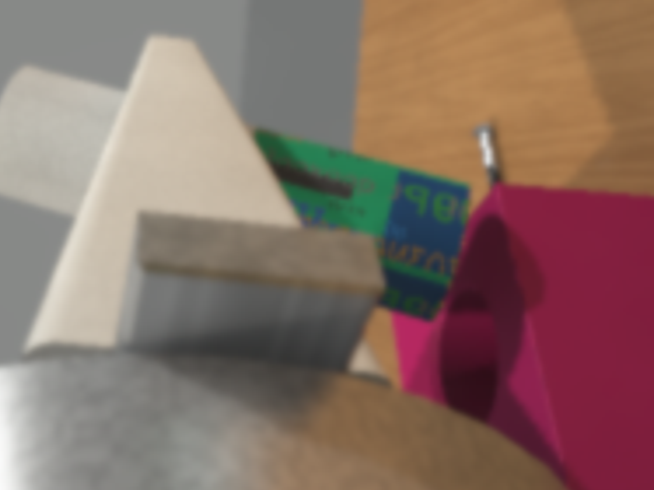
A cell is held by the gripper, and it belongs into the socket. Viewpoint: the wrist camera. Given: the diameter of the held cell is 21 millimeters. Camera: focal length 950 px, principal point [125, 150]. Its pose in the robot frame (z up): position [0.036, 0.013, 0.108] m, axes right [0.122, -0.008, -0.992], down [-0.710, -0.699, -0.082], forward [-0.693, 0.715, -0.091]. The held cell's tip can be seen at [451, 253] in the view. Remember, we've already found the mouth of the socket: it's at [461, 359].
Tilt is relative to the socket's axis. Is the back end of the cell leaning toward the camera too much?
No

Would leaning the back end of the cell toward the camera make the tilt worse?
No

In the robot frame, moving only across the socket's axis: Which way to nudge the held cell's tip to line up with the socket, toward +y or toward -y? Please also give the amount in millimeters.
5.5 mm -y

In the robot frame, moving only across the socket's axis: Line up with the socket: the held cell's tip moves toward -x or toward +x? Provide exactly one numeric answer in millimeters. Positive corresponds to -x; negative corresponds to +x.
18.2

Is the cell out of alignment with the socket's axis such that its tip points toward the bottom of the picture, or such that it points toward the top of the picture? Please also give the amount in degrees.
13 deg down

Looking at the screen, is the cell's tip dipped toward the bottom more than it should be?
Yes

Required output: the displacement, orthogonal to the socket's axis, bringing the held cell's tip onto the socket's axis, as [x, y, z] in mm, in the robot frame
[-18.2, -5.5, 0.0]

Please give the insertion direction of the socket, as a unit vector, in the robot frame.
[0.00, 0.00, -1.00]

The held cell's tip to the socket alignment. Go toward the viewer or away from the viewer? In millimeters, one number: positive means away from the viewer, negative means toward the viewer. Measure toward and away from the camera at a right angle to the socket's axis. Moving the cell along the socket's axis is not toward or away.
11.0

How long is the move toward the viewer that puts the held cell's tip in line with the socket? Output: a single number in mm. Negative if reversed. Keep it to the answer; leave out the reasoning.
-11.0

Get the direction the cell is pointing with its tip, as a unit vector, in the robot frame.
[0.09, -0.35, -0.93]

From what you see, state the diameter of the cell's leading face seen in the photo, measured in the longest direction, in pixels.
144

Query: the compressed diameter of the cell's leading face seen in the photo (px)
18

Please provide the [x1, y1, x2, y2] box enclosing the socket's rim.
[431, 289, 494, 431]

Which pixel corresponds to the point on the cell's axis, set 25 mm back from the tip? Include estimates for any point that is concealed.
[283, 206]

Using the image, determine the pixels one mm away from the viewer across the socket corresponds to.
3.0

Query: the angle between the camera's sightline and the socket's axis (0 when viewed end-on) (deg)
65

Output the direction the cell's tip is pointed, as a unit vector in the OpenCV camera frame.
[0.94, 0.26, -0.23]

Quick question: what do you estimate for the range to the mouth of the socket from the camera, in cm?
15.9 cm

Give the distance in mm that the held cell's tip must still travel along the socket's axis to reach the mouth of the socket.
7.0 mm

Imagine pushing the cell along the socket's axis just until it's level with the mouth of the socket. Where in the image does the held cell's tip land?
[497, 257]
